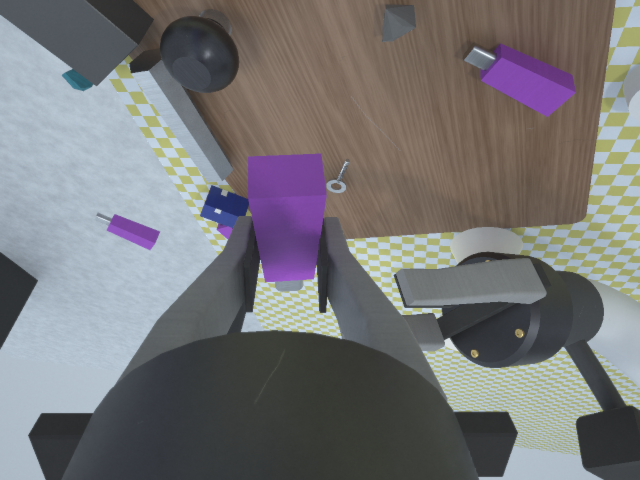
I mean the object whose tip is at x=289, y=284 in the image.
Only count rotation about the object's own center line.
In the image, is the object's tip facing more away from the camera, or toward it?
away

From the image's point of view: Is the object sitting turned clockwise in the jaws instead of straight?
no

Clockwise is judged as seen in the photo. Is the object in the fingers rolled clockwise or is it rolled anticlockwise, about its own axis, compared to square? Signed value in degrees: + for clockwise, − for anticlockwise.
-4
